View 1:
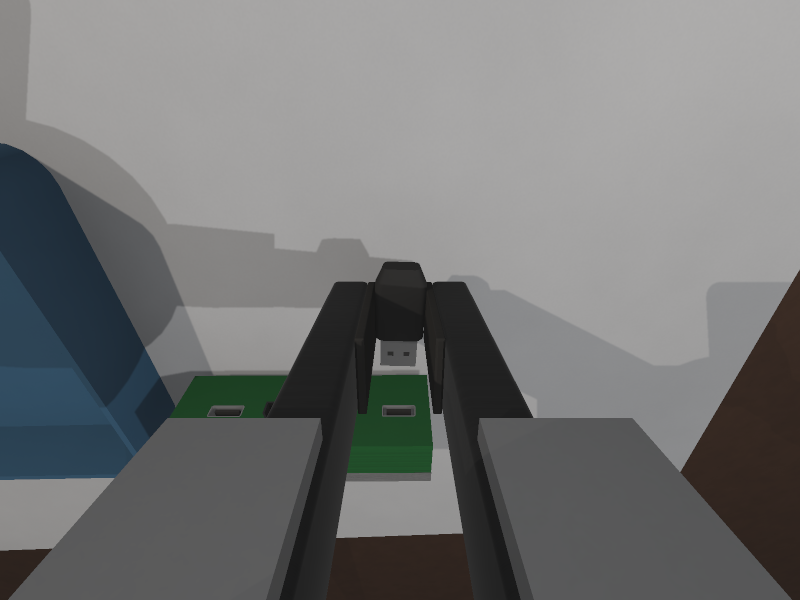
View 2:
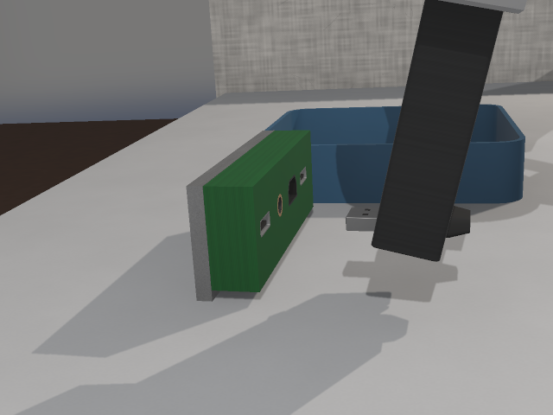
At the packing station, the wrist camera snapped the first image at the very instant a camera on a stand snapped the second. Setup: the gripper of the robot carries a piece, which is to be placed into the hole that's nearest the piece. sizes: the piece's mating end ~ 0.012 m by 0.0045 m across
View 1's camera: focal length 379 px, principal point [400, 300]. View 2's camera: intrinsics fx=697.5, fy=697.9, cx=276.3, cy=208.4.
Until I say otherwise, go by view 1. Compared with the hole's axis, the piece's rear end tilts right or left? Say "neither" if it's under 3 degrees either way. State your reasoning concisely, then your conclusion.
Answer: Tip at [397, 361]
30 mm back along its center line: [400, 287]
If it were straight, that would be at [397, 287]
The difference has a component of 3.3 px right
At about 3.33 px/mm, that's 3.3 / 3.33 = 1.0 mm
Its rear end leans asin(1.0 / 30) = 2° that way, so its tip points left
Answer: neither
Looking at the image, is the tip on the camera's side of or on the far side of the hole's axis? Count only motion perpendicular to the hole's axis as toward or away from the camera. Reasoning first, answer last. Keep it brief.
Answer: View 1: tip at [397, 361], hole at [398, 410]
View 2: tip at [348, 218], hole at [265, 223]
Let g be the gap along the axis, d the offset away from view 1's camera, and s the offset to the right in view 1
s ≈ -0.2 mm
In view 1 it looks 16.1 mm out along the axis: 0.64 g + 0.77 d = 16.1
In view 2 it looks 26.7 mm out along the axis: 0.97 g + 0.07 d - 0.23 s = 26.7
Solving: g = 27.6 mm, d = -2.1 mm
Answer: Camera's side
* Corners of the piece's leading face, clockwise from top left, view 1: [380, 357], [415, 357], [415, 366], [380, 366]
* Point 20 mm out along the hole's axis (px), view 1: [398, 373]
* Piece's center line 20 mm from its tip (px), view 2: [412, 220]
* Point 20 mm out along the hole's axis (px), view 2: [325, 224]
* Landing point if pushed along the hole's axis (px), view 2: [264, 217]
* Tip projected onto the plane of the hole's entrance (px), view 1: [398, 415]
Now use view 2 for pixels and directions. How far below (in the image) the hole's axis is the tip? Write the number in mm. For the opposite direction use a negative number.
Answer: -2.1
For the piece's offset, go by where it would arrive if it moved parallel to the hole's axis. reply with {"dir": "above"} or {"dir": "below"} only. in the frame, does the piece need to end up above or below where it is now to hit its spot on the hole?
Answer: {"dir": "below"}
